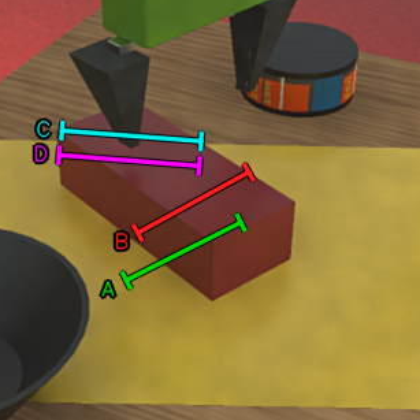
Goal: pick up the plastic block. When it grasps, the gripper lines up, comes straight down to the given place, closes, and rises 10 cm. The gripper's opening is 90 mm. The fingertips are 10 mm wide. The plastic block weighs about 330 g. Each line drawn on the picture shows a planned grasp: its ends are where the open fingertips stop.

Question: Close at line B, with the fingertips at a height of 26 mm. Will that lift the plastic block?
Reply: Yes.
